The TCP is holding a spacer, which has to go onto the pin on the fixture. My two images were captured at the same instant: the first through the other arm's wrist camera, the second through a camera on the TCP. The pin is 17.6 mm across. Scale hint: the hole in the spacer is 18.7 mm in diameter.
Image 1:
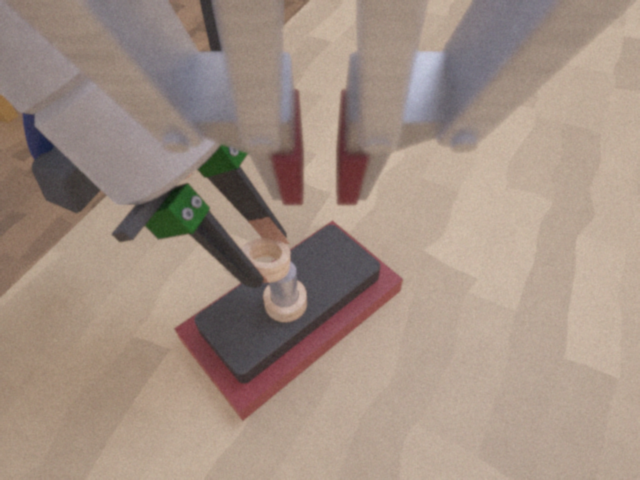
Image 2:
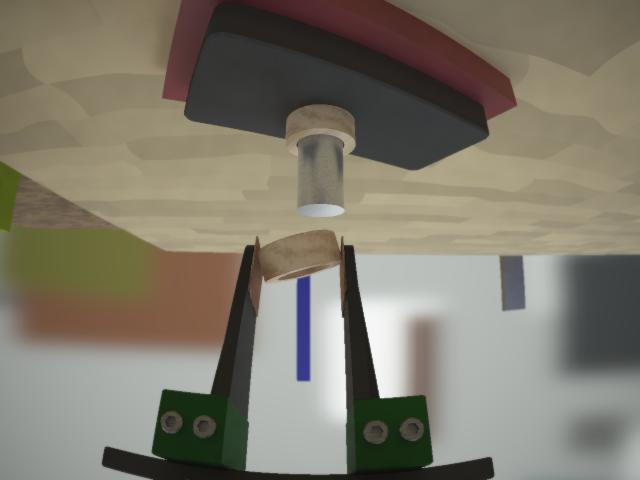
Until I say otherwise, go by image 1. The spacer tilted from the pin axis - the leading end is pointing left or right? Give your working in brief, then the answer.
Leading end at (265, 267)
10 mm back along its center line: (265, 253)
If it were straight, that would be at (263, 256)
The difference has a component of 2.4 px right
At about 1.79 px/mm, that's 2.4 / 1.79 = 1.3 mm
Its tail end leans asin(1.3 / 10) = 7° that way, so its leading end points left
Answer: Left
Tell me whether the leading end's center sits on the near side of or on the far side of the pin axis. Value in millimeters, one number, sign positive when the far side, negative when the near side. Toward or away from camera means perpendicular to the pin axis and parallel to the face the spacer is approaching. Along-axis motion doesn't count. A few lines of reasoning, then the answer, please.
Image 1: leading end at (265, 267), pin at (281, 271)
Image 2: leading end at (296, 243), pin at (320, 210)
Let g be the gap along the axis, d the offset away from image 1's camera, and s the offset to the right in image 1
s ≈ -8.9 mm
In image 1 it looks 3.7 mm out along the axis: 0.58 g + 0.81 d + 0.02 s = 3.7
In image 2 it looks 11.1 mm out along the axis: 0.96 g - 0.14 d + 0.23 s = 11.1
Solving: g = 13.0 mm, d = -4.5 mm
Answer: -4.5
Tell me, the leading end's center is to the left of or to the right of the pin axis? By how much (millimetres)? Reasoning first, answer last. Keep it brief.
Leading end at (265, 267), pin at (281, 271)
Gap along the axis ≈ 13.0 mm
Pushed straight on, it lands at (267, 279)
Its miss has a component of 14.9 px left
Scale that way ≈ 1.67 px/mm
Offset = 14.9 / 1.67 = 8.9 mm
Answer: 8.9 mm left
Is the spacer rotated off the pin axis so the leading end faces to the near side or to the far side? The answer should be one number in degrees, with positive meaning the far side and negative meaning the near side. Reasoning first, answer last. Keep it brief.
If it were straight, the spacer would be seen about 36° from end-on
It's seen about 50° from end-on
Its tail end leans 50 - 36 = 14° to the far side, so its leading end points to the near side
Answer: -14
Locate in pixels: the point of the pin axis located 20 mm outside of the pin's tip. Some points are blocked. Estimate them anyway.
(278, 251)
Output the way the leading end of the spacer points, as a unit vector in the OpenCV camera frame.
[-0.08, 0.80, 0.59]
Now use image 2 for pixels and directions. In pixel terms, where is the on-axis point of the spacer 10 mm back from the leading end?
(303, 270)
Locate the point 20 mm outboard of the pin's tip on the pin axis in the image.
(320, 265)
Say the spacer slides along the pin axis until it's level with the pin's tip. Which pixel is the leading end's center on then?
(296, 206)
